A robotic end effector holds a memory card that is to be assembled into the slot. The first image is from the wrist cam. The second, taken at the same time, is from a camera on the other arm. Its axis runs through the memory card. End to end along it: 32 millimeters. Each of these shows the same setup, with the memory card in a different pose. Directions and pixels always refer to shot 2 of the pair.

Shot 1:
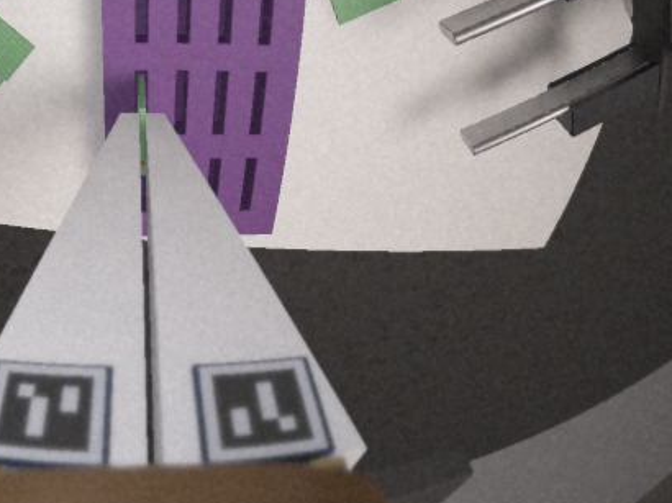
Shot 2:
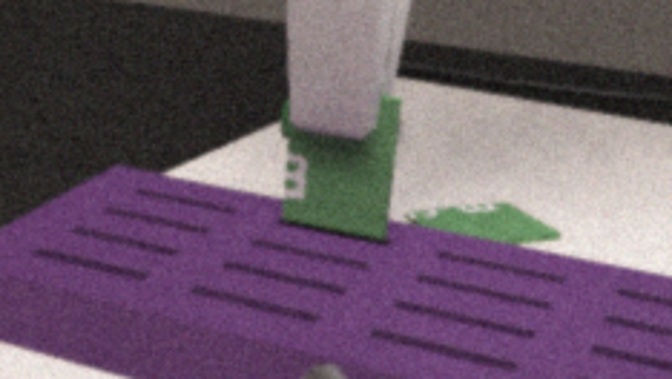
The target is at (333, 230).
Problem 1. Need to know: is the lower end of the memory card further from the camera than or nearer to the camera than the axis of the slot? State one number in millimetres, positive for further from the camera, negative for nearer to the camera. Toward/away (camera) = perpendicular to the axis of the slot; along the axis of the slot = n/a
0.0
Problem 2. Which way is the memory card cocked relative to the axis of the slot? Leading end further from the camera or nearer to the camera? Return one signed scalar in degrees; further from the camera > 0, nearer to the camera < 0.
0.0
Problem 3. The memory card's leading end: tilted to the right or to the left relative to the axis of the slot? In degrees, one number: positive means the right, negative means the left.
0.0

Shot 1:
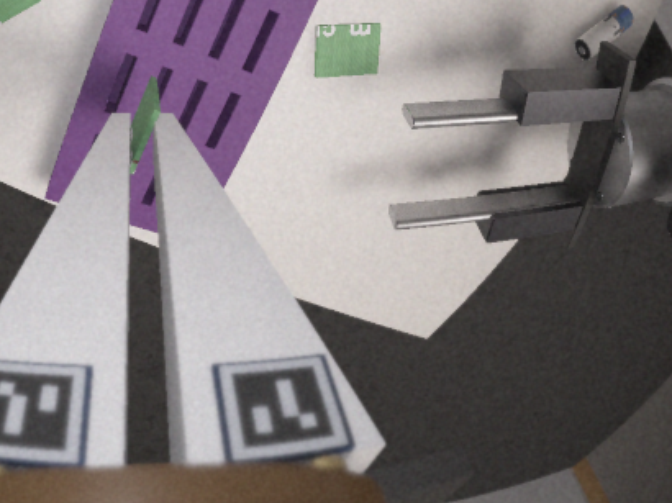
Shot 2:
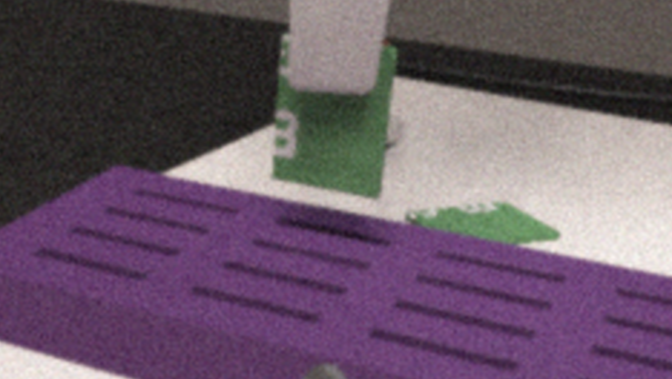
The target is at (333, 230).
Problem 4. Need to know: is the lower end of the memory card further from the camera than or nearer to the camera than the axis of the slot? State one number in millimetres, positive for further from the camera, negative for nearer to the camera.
-8.7
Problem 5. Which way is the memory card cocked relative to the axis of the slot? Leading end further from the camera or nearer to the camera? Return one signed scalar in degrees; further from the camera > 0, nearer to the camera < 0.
0.0
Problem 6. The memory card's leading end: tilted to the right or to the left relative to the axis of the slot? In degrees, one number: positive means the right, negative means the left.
0.0

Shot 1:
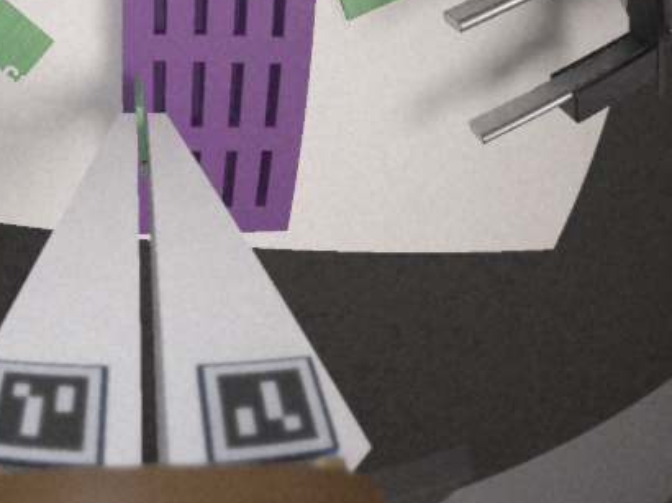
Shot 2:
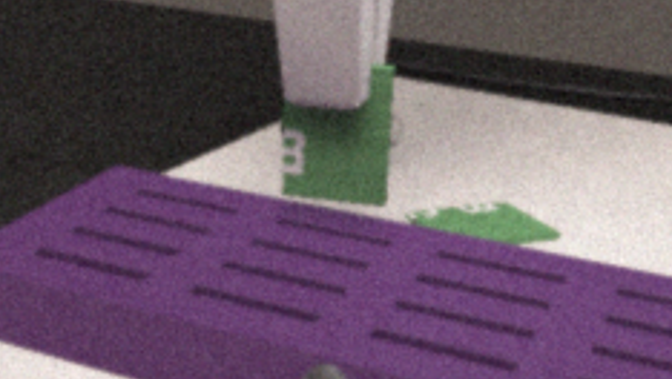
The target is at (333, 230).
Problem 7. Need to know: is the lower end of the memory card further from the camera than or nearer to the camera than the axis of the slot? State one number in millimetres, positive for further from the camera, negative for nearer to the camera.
7.6
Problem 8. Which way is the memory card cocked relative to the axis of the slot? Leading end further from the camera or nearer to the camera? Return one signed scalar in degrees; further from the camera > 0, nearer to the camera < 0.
-0.8
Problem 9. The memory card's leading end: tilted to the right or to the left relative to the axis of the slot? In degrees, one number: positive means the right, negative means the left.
2.8

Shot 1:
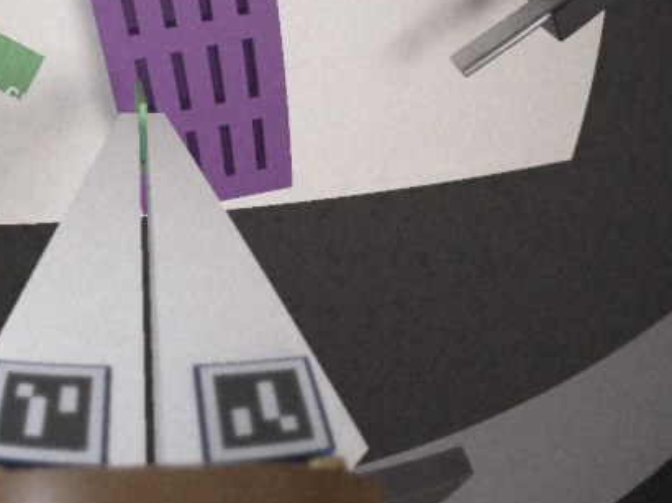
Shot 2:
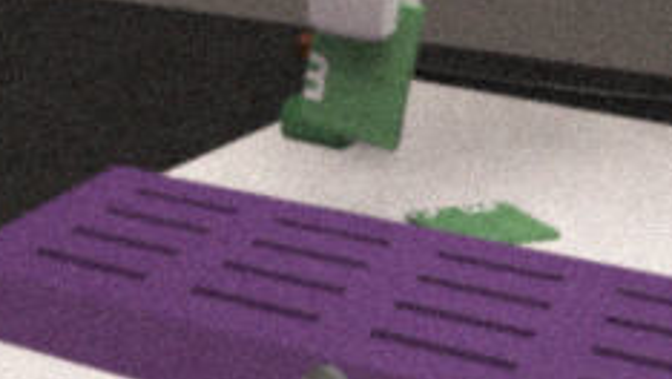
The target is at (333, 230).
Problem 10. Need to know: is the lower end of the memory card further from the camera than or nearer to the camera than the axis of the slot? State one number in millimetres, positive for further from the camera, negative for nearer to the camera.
3.3
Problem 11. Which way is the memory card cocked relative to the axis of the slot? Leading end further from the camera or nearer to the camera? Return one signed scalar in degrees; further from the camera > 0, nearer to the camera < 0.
5.1
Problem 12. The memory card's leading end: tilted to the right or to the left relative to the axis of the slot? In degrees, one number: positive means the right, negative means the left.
-4.4
